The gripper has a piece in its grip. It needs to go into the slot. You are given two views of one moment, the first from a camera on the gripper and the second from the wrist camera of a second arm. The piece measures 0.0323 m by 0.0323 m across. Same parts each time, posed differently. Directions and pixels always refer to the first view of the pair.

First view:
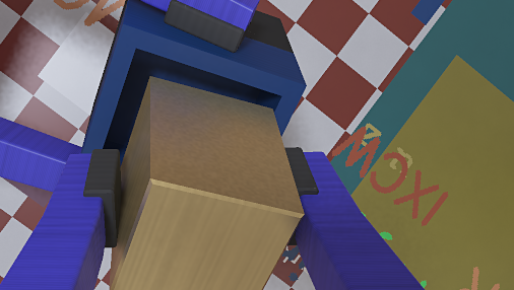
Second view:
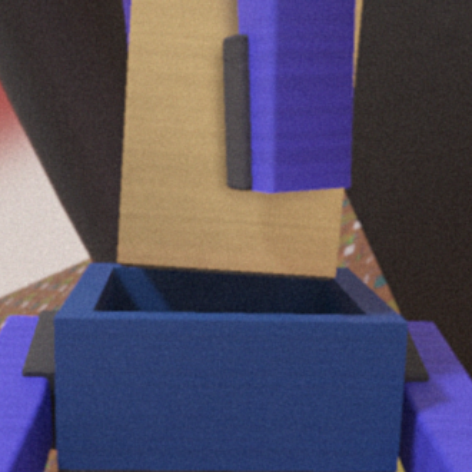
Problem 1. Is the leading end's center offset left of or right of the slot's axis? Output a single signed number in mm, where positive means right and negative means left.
2.0
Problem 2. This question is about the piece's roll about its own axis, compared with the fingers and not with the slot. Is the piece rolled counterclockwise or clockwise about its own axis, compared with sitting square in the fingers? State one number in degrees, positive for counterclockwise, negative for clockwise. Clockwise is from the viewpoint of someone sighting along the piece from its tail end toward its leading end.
-17.6
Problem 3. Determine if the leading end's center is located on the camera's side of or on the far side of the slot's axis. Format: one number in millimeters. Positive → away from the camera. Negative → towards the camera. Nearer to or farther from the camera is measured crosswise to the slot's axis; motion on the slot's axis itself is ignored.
-0.2

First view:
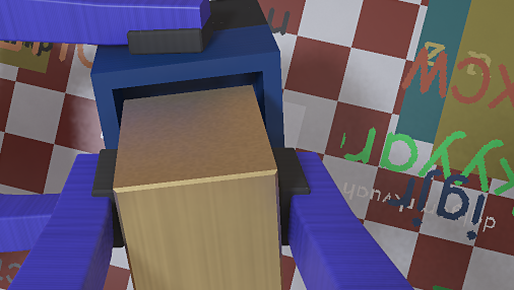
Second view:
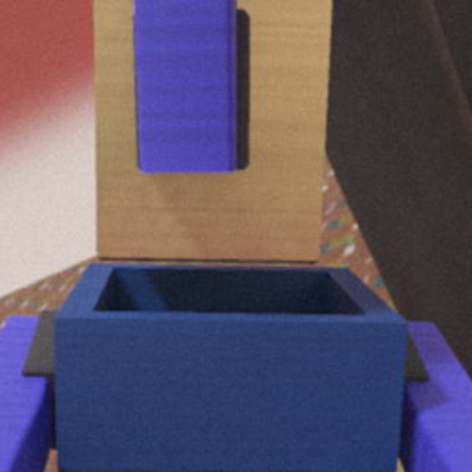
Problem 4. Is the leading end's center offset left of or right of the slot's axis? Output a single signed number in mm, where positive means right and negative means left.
-0.1
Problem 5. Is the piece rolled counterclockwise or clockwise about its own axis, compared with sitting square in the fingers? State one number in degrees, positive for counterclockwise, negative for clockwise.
7.0
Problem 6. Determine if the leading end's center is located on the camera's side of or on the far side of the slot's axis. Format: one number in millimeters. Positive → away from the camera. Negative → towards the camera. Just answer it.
-3.3
